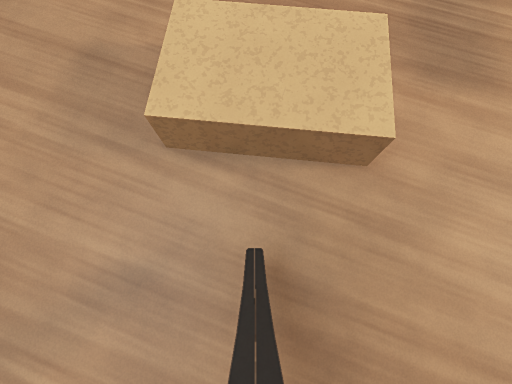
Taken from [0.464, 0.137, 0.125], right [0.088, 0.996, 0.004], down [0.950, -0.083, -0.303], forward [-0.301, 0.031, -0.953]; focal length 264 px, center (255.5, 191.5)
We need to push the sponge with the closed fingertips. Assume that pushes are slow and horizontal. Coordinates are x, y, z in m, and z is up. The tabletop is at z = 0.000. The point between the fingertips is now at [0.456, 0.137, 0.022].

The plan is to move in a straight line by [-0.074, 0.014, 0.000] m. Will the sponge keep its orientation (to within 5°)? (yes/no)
yes

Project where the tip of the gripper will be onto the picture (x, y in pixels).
[271, 88]

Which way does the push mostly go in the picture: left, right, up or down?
up

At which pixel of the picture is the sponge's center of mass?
[272, 83]

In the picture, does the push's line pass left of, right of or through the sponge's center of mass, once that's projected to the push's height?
Through it
